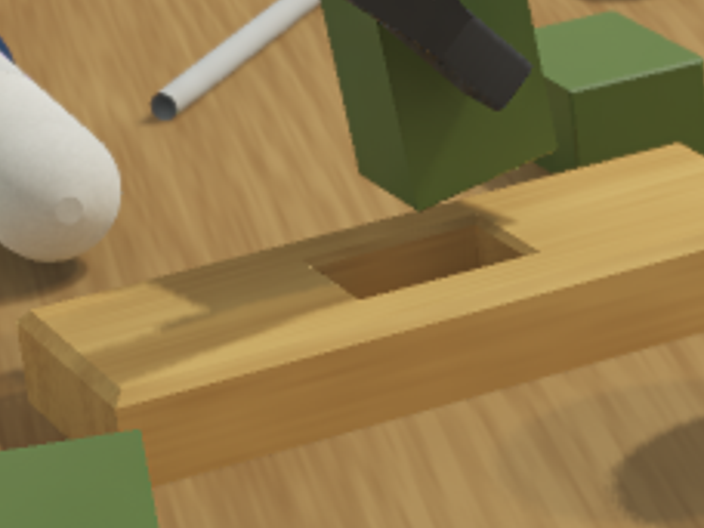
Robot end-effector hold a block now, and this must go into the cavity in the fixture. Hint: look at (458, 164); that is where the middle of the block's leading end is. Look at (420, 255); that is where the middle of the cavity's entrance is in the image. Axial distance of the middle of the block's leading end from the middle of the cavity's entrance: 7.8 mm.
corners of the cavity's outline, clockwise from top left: (311, 259), (474, 217), (529, 251), (363, 296)
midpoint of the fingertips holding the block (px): (448, 51)
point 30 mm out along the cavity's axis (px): (393, 36)
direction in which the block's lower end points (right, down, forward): [0.15, 0.87, 0.48]
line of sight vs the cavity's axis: 70 deg
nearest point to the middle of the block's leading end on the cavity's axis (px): (413, 199)
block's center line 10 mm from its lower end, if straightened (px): (450, 93)
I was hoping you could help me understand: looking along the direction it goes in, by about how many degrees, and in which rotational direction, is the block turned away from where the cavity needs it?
5° counterclockwise
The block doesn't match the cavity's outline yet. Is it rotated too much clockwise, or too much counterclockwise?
It's rotated too much counterclockwise.
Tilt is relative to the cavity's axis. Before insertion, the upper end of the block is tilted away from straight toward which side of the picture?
Left
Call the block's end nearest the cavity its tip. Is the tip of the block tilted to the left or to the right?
The tip is tilted to the right.
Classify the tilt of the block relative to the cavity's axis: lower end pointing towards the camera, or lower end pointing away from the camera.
away
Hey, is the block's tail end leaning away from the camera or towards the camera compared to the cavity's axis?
towards
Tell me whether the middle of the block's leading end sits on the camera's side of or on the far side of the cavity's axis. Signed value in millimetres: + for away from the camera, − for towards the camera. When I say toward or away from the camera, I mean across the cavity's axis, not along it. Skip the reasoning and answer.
+11.9
